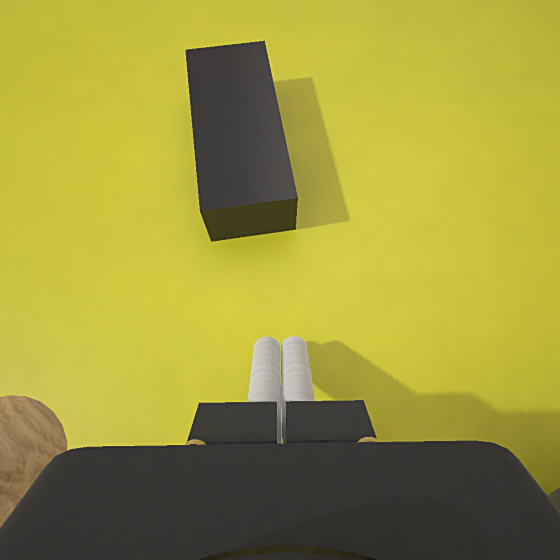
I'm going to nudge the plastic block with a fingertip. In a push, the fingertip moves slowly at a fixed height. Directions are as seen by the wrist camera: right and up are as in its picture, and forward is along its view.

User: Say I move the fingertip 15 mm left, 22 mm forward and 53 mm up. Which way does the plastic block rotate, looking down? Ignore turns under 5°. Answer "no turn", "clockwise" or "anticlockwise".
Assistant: no turn
